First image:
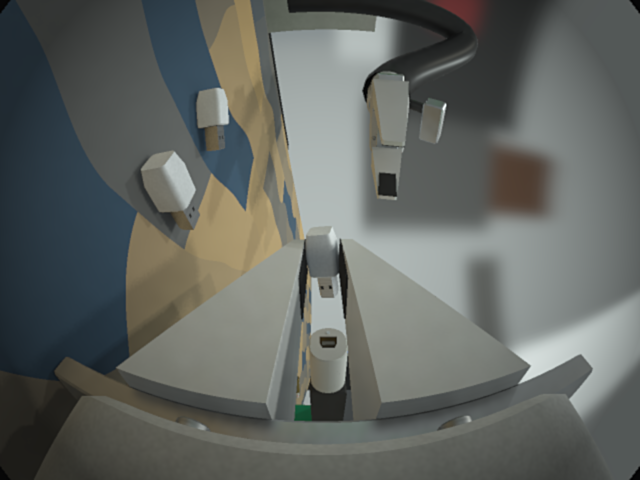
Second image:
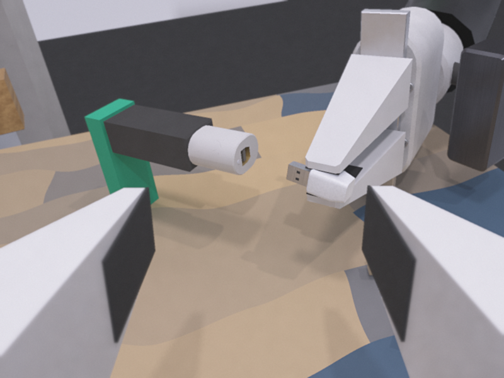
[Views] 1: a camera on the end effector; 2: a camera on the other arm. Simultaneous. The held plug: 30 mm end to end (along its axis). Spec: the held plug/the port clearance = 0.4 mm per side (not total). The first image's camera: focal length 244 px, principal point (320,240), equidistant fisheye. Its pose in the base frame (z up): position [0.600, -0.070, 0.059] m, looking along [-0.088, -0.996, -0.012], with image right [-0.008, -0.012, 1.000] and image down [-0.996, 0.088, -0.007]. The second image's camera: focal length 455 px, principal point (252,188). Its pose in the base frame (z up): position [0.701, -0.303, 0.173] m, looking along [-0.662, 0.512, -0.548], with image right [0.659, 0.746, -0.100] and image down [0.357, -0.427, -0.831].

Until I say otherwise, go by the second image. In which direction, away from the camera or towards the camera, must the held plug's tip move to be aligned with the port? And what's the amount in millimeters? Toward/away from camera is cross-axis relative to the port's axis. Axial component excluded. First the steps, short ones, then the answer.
The second image: tip at (290,169), port at (245,155)
The first image: tip at (329,293), port at (328,342)
Let g be the gap along the axis, d the offset away from the second image's camera, and s the offset downward in the second image
s ≈ 1.9 mm
In the second image it looks 22.2 mm out along the axis: 0.86 g + 0.51 d = 22.2
In the first image it looks 21.7 mm out along the axis: 0.69 g - 0.6 d + 0.39 s = 21.7
Solving: g = 27.7 mm, d = -3.1 mm
Answer: Away, 3.1 mm

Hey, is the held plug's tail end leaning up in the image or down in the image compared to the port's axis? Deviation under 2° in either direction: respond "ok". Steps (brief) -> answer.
Tip at (290,169)
20 mm back along its center line: (329,183)
If it were straight, that would be at (329,177)
The difference has a component of 5.4 px down in the image
At about 2.21 px/mm, that's 5.4 / 2.21 = 2.4 mm
Its tail end leans asin(2.4 / 20) = 7° that way, so its tip points up in the image
Answer: Down

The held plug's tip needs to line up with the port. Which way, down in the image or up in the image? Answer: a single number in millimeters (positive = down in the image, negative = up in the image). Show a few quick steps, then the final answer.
Tip at (290,169), port at (245,155)
Gap along the axis ≈ 27.6 mm
Pushed straight in, it lands at (241,158)
Its miss has a component of 3.7 px down in the image
Scale that way ≈ 1.98 px/mm
Offset = 3.7 / 1.98 = 1.9 mm
Answer: -1.9
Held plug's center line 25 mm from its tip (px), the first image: (321,242)
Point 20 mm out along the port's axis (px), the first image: (328,311)
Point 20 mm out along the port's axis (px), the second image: (280,162)
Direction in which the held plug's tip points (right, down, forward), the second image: [-0.84, -0.34, 0.42]
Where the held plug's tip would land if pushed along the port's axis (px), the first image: (328,337)

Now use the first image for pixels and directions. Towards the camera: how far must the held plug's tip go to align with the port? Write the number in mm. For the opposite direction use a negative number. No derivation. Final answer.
+3.6

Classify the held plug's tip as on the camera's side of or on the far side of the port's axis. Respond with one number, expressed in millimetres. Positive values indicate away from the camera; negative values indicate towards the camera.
+3.6
